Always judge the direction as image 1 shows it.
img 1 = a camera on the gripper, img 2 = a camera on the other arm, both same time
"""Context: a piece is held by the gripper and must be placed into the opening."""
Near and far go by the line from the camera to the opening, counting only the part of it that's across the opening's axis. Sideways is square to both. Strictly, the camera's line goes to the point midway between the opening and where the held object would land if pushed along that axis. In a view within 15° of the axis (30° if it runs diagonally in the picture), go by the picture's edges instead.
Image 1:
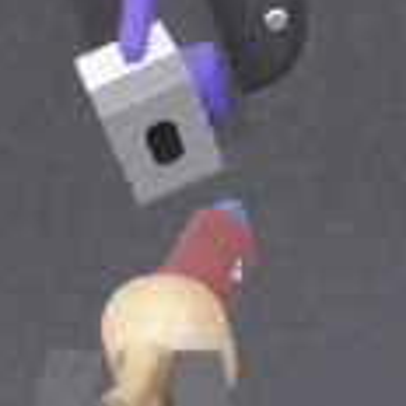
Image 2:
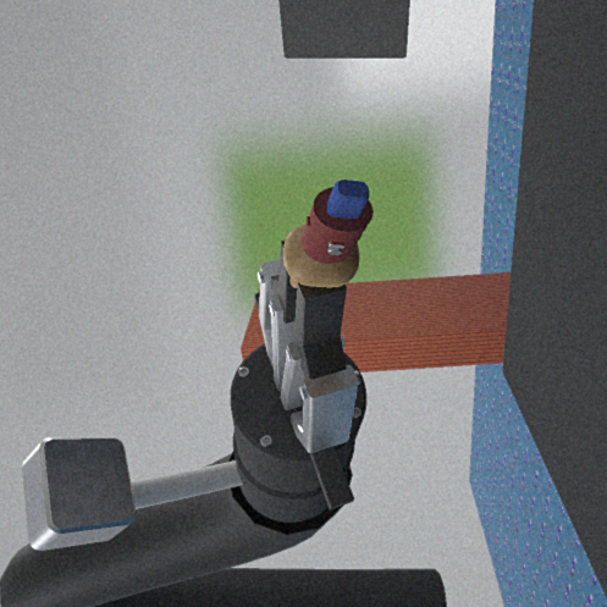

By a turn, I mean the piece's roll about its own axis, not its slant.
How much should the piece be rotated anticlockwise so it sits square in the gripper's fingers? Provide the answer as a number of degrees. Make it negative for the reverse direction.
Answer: -17.0
